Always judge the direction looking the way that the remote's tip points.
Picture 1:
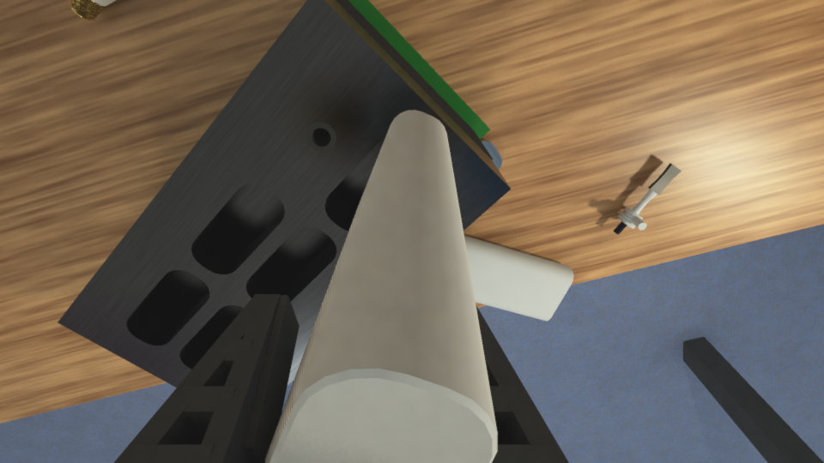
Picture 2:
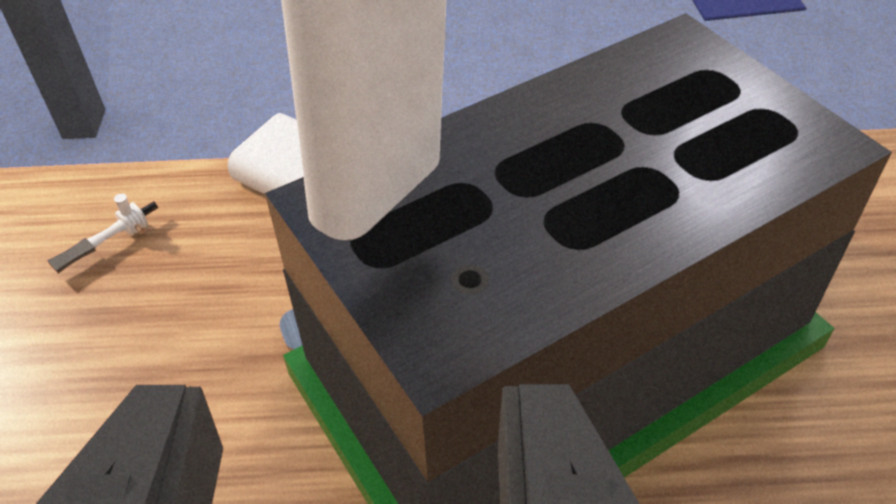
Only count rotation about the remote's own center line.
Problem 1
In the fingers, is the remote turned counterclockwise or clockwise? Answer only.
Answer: clockwise
